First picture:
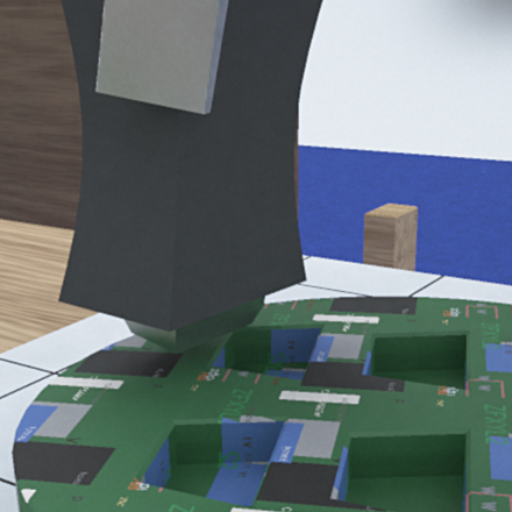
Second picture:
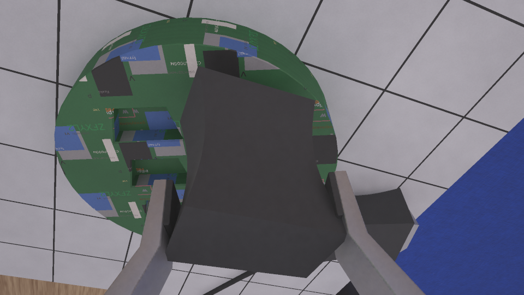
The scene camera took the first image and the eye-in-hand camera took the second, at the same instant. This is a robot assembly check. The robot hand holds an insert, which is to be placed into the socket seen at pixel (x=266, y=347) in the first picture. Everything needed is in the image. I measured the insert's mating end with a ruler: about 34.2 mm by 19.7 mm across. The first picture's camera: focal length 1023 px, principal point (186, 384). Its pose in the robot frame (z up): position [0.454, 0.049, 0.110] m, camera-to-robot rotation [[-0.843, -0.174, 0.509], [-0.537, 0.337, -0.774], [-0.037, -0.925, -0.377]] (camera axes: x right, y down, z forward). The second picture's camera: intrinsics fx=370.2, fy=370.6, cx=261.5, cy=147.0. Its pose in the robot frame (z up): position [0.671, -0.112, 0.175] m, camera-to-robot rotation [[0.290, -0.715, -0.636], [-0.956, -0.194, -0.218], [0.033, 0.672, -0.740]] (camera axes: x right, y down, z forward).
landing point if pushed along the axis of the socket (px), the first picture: (187, 349)
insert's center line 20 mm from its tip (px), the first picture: (189, 245)
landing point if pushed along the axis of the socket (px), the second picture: (246, 91)
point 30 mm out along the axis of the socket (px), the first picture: (265, 220)
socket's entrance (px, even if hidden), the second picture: (256, 121)
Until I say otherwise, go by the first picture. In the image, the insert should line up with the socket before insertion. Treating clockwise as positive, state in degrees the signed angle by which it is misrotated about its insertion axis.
+23°
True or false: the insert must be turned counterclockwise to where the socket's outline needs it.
True
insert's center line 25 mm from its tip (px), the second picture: (248, 135)
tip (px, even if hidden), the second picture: (246, 97)
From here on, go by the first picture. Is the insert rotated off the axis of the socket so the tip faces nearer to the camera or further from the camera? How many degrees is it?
1° nearer
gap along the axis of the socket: 4.8 mm
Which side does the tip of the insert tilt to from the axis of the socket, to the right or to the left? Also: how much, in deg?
4° left
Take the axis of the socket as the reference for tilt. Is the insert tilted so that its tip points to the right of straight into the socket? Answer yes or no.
no
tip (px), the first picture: (187, 330)
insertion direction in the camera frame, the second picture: [-0.03, -0.67, 0.74]
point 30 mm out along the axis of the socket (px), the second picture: (257, 163)
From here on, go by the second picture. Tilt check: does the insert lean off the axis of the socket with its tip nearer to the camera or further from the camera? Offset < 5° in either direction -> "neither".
neither
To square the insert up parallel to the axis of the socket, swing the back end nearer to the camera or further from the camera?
nearer
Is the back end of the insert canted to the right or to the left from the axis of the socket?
right
